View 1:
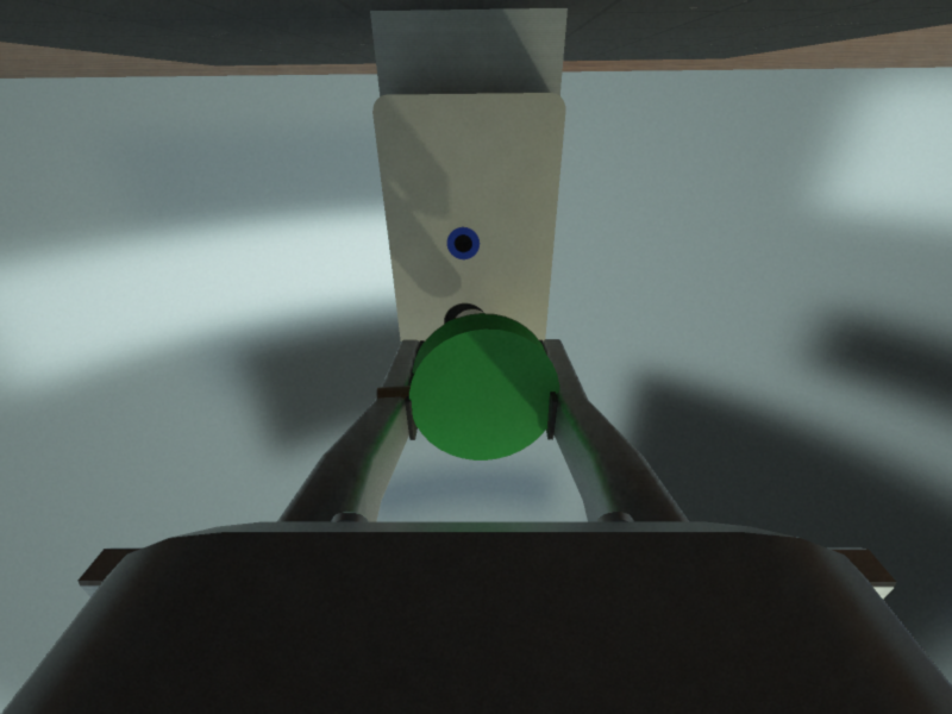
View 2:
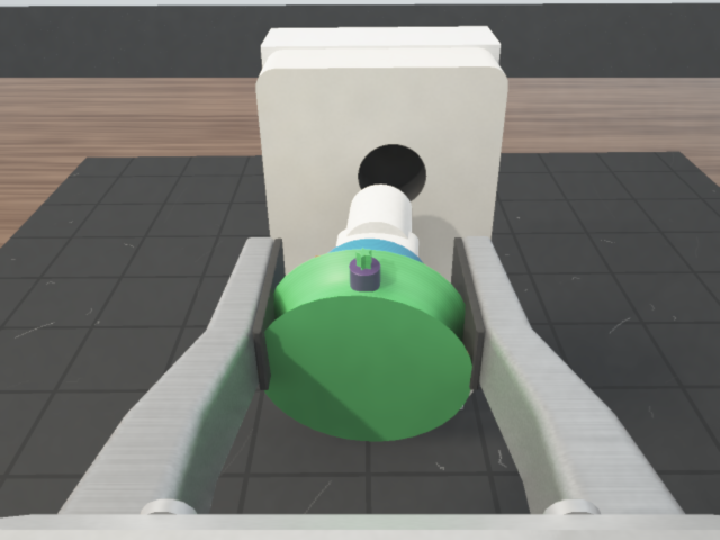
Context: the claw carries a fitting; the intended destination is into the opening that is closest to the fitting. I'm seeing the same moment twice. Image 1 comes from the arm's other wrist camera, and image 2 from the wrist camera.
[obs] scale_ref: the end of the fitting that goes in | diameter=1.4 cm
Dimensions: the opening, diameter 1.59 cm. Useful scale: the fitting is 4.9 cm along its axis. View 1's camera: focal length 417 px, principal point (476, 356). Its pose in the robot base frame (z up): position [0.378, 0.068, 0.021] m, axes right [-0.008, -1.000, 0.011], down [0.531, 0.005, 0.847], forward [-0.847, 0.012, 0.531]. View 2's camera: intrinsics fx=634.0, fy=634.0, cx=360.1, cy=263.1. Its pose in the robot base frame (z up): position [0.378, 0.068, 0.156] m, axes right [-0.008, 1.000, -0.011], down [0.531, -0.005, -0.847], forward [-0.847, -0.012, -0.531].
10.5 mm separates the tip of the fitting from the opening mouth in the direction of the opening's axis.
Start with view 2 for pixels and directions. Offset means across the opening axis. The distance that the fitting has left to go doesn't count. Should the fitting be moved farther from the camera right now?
No
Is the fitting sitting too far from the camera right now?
Yes
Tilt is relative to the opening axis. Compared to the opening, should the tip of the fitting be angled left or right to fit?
Left.
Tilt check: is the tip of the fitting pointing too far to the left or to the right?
right
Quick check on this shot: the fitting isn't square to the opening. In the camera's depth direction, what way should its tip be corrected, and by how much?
Away from the camera, 7°
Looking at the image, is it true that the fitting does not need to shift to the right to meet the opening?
No
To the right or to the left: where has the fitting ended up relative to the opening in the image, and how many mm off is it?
To the left, 2.9 mm
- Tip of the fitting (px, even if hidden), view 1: (472, 327)
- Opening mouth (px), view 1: (465, 322)
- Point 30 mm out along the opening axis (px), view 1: (462, 367)
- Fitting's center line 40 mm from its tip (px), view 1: (482, 382)
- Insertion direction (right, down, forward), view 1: [0.01, -0.53, 0.85]
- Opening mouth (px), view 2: (392, 176)
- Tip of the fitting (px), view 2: (381, 209)
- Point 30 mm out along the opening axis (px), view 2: (397, 239)
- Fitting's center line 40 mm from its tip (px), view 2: (367, 336)
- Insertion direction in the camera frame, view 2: [0.01, -0.53, 0.85]
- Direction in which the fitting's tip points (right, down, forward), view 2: [0.09, -0.63, 0.77]
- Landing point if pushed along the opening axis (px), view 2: (380, 189)
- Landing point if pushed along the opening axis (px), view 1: (472, 314)
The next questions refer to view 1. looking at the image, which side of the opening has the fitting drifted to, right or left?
right
